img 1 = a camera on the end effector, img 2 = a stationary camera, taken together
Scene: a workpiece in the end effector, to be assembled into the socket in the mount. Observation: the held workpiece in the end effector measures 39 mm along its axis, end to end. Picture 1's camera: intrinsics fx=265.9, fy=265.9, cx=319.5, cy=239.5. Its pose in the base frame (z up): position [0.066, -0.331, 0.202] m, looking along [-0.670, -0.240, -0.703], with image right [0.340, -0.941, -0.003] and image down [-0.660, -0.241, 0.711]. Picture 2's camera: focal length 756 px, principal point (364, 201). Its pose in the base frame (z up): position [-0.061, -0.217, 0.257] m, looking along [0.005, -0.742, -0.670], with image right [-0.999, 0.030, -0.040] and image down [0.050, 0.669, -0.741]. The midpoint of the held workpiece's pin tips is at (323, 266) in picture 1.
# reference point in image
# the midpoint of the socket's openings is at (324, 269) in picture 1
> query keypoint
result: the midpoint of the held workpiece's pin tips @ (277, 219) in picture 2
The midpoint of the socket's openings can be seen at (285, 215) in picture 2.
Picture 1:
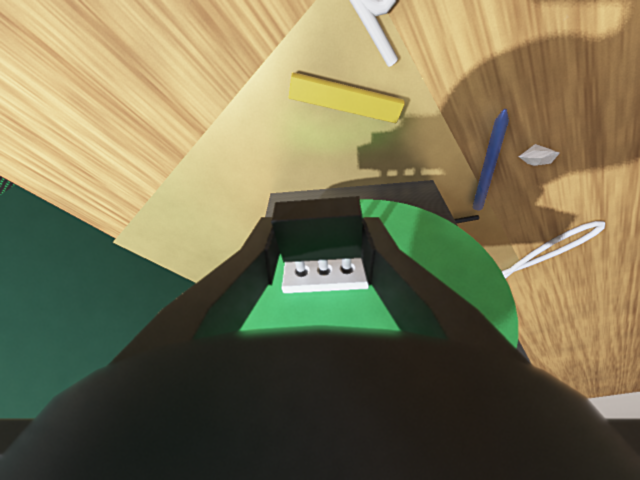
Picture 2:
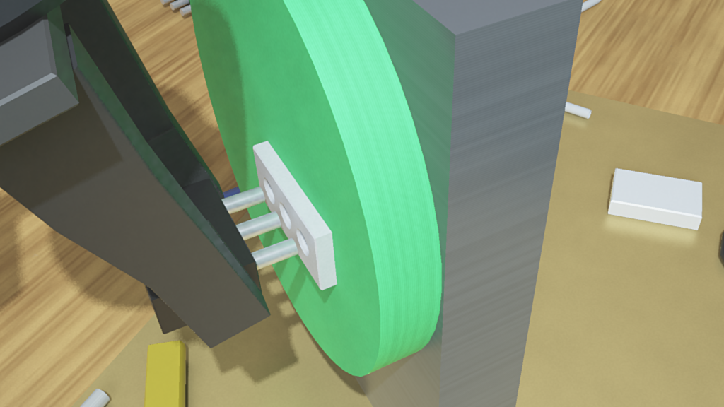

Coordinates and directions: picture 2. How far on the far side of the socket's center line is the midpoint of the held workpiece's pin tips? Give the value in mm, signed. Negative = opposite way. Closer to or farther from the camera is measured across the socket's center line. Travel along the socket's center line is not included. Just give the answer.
0
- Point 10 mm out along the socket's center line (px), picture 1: (322, 257)
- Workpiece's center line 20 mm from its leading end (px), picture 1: (320, 239)
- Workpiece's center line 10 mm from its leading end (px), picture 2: (243, 231)
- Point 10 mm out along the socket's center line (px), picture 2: (251, 228)
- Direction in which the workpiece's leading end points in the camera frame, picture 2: [0.89, -0.33, 0.31]
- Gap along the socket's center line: 2 mm
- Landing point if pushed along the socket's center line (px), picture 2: (285, 216)
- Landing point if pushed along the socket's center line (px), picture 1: (324, 269)
